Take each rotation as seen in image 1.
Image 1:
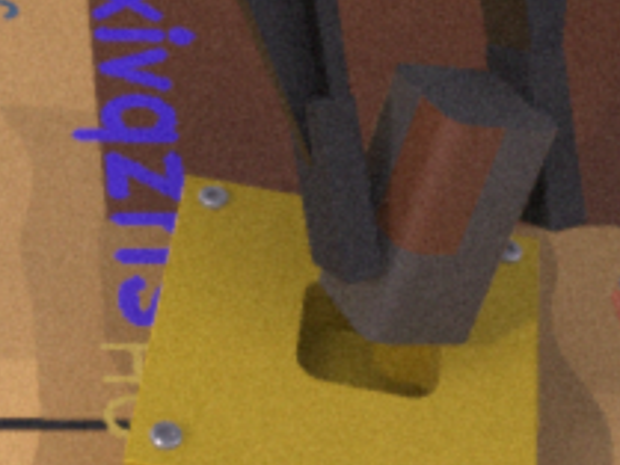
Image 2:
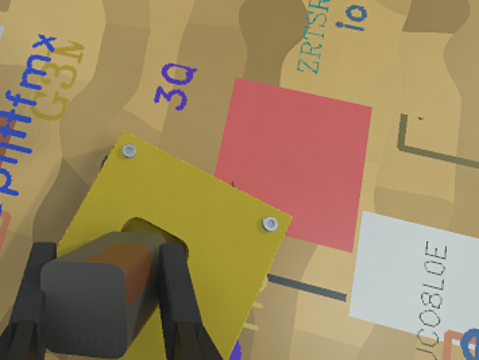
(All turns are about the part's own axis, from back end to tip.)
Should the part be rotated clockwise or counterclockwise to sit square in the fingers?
Clockwise

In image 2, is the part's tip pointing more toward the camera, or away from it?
Away
